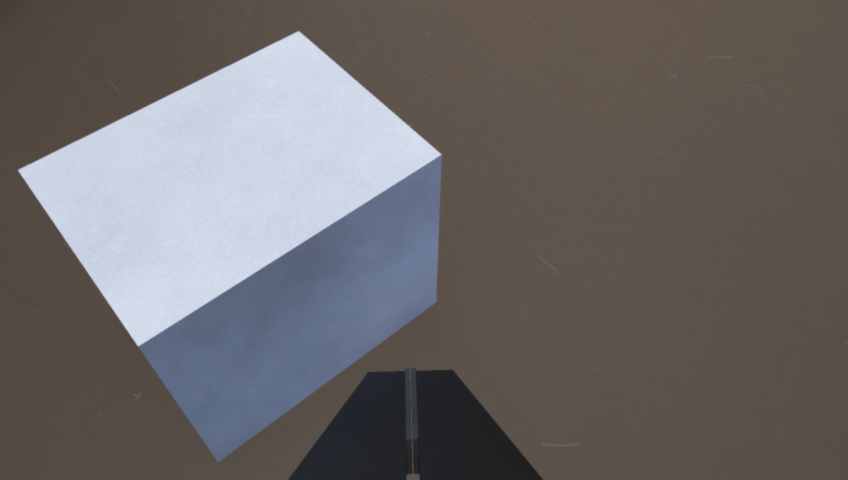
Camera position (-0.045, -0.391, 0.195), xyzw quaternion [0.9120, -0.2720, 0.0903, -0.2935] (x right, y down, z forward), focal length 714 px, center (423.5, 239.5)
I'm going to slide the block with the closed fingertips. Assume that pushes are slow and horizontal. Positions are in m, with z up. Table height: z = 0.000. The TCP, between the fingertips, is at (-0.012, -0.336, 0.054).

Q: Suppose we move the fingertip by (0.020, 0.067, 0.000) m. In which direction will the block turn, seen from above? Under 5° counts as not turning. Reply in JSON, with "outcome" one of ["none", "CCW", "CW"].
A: {"outcome": "CCW"}

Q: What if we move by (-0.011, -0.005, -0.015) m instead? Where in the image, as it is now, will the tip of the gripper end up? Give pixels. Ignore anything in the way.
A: (380, 454)

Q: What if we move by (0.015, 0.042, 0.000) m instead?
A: (368, 221)

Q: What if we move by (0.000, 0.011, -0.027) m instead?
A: (388, 396)
